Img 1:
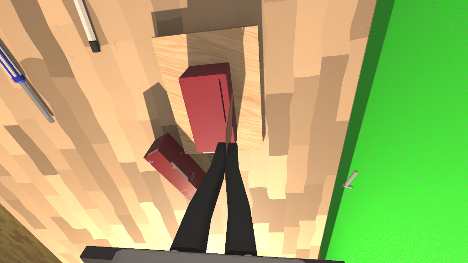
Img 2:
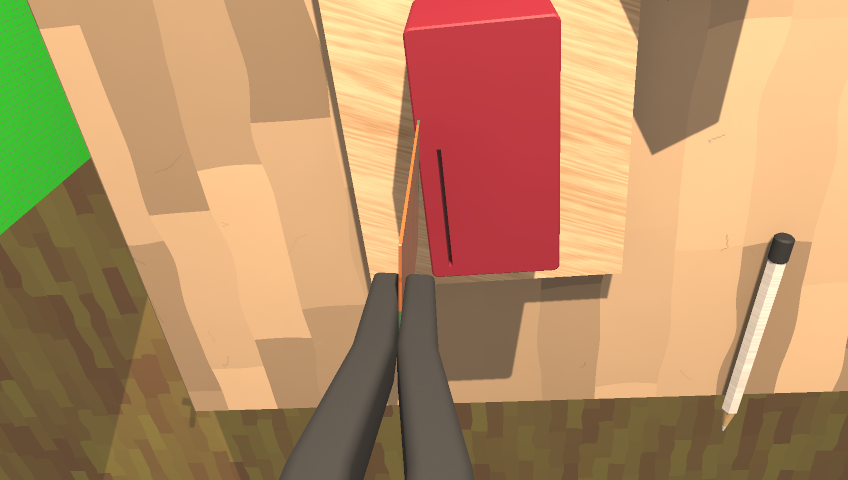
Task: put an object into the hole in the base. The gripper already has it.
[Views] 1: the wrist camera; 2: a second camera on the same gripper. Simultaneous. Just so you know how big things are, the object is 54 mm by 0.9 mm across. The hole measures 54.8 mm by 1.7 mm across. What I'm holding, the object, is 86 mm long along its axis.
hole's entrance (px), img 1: (222, 101)
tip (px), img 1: (231, 113)
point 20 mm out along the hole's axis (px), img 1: (221, 109)
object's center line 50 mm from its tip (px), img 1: (229, 136)
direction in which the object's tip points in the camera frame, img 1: [0.05, -0.53, 0.84]
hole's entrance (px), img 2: (445, 211)
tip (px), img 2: (417, 184)
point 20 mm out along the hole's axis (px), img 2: (444, 237)
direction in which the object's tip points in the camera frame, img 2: [0.05, -0.53, 0.84]
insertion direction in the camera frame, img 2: [0.05, -0.53, 0.84]
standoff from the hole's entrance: 2.9 mm
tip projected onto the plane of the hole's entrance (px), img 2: (418, 181)
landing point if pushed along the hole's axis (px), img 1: (232, 112)
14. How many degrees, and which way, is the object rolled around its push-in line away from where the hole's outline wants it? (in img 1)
7° clockwise.
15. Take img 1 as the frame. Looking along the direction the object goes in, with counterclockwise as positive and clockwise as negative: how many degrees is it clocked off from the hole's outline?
-7°
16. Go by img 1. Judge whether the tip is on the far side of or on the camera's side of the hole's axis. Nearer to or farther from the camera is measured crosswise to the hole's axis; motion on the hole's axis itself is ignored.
far side
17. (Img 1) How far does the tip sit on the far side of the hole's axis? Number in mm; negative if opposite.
11.3
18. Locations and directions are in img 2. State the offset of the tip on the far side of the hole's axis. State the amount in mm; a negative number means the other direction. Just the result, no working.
-12.7
